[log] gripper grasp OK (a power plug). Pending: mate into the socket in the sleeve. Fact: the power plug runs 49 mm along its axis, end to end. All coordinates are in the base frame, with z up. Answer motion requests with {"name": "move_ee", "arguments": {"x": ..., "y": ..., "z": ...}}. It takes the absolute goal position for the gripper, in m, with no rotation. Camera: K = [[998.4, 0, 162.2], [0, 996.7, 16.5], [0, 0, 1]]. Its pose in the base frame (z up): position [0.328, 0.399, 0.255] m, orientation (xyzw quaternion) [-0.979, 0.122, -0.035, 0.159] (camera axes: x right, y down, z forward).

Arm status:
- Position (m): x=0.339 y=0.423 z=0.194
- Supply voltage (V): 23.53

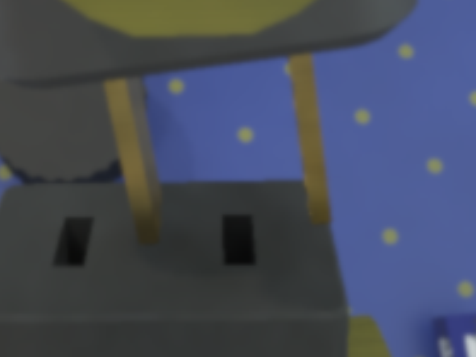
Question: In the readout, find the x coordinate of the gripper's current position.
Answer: 0.339

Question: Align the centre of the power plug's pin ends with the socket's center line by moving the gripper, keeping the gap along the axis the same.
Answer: {"name": "move_ee", "arguments": {"x": 0.333, "y": 0.424, "z": 0.193}}

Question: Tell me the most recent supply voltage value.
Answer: 23.53 V
